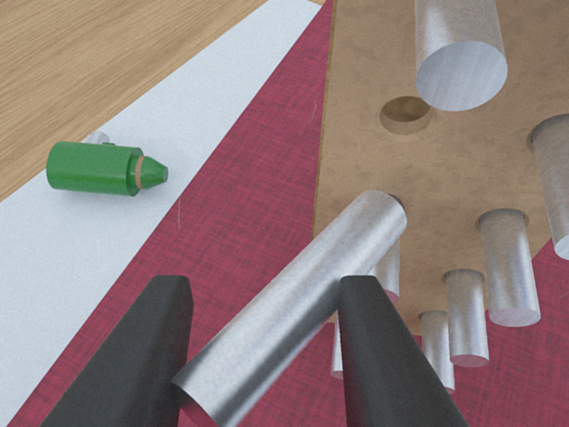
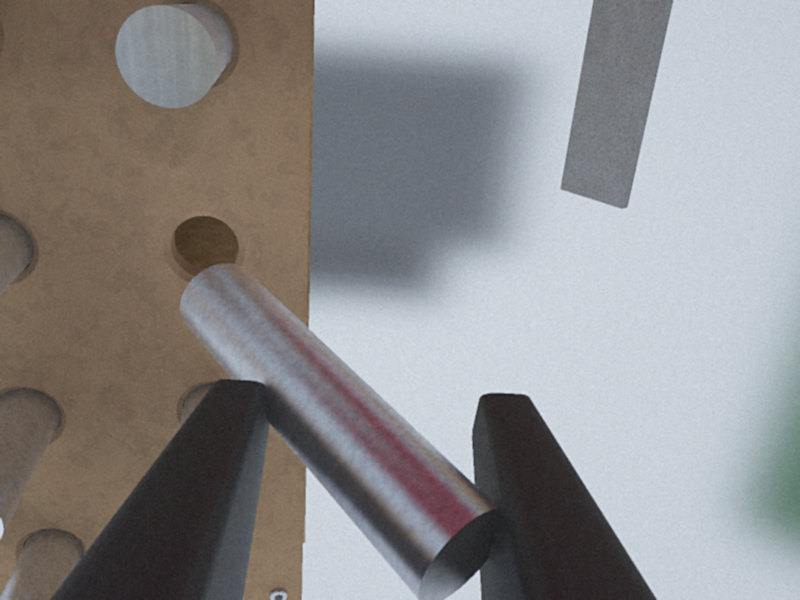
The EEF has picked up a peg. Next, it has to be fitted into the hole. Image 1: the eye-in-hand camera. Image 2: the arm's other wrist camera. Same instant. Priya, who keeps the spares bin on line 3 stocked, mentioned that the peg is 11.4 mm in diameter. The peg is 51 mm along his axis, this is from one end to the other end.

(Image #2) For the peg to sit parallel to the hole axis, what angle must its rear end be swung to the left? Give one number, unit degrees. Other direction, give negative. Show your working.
Tip at [218, 298]
50 mm back along its center line: [457, 549]
If it were straight, that would be at [166, 575]
The difference has a component of 296.7 px to the right
At about 11.42 px/mm, that's 296.7 / 11.42 = 26.0 mm
Its rear end leans asin(26.0 / 50) = 31° that way, so its tip points to the left
Final answer: 31
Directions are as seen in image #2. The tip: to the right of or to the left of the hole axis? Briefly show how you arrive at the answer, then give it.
Tip at [218, 298], hole at [204, 249]
Gap along the axis ≈ 25.8 mm
Pushed straight in, it lands at [229, 239]
Its miss has a component of 22.1 px to the right
Scale that way ≈ 5.85 px/mm
Offset = 22.1 / 5.85 = 3.8 mm
Final answer: right
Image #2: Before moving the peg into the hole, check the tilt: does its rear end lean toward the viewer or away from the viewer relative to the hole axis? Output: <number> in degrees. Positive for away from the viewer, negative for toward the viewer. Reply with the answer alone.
1
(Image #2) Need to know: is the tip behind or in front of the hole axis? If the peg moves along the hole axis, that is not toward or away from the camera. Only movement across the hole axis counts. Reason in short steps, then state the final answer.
Image #2: tip at [218, 298], hole at [204, 249]
Image #1: tip at [380, 213], hole at [405, 120]
Let g be the gap along the axis, d the offset away from image #2's camera, and s the offset to the right in image #2
s ≈ 3.8 mm
In image #2 it looks 6.3 mm out along the axis: 0.36 g + 0.93 d - 0.04 s = 6.3
In image #1 it looks 18.3 mm out along the axis: 0.68 g - 0.66 d - 0.32 s = 18.3
Solving: g = 25.8 mm, d = -3.0 mm
Final answer: in front
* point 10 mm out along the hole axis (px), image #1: [405, 152]
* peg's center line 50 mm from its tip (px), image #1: [200, 407]
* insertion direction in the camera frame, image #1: [0.15, -0.81, 0.57]
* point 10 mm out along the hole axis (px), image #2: [198, 270]
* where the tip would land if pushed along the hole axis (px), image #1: [384, 124]
